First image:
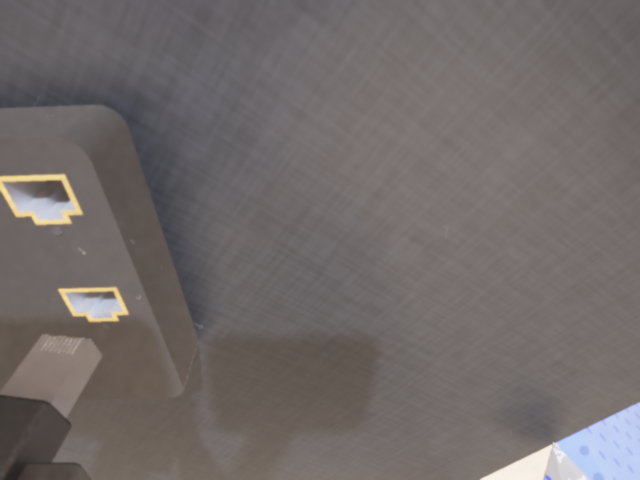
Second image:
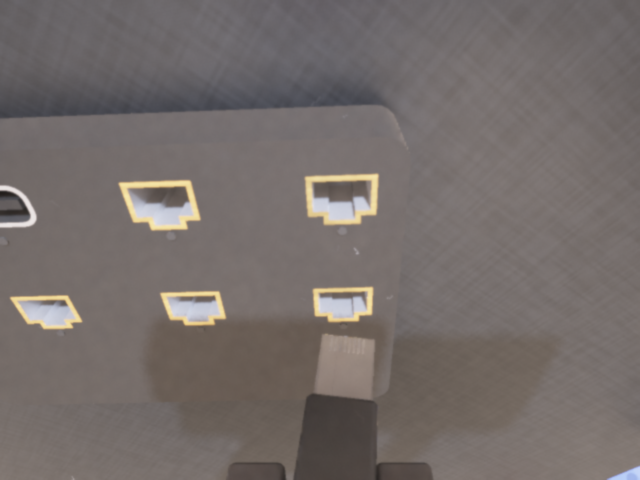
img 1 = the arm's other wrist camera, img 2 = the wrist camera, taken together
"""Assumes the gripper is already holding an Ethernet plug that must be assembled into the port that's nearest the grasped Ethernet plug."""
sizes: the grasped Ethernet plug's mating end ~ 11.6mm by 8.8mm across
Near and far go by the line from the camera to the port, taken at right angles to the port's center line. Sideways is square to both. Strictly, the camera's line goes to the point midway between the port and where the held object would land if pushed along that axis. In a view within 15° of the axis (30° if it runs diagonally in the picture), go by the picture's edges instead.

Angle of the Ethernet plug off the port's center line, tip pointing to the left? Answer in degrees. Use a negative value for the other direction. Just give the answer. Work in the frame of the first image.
-1

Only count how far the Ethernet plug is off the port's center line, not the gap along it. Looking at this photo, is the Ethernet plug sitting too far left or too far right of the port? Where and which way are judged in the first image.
It's sitting too far right.

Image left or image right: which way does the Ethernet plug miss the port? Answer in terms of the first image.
Image right

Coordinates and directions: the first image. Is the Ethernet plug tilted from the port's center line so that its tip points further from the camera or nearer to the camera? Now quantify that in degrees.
10° nearer

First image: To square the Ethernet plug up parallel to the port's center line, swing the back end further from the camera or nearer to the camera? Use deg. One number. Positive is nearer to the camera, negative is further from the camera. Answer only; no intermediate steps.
10

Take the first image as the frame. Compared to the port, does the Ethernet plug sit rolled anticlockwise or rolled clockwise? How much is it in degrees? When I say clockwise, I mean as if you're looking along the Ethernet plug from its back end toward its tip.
2° clockwise
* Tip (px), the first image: (73, 344)
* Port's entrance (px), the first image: (94, 302)
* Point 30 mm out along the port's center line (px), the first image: (23, 414)
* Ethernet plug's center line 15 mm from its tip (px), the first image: (31, 409)
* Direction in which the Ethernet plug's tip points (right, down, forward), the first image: [0.13, -0.68, 0.72]
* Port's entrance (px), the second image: (343, 302)
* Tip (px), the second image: (347, 344)
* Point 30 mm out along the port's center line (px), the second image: (349, 414)
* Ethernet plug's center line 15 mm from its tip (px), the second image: (341, 409)
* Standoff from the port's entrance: 12.5 mm
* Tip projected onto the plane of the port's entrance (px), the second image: (345, 304)
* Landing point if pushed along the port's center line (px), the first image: (98, 304)

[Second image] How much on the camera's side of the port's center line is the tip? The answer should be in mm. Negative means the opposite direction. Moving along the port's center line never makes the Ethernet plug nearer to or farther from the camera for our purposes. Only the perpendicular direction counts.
-0.9

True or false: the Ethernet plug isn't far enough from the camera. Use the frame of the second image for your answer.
False
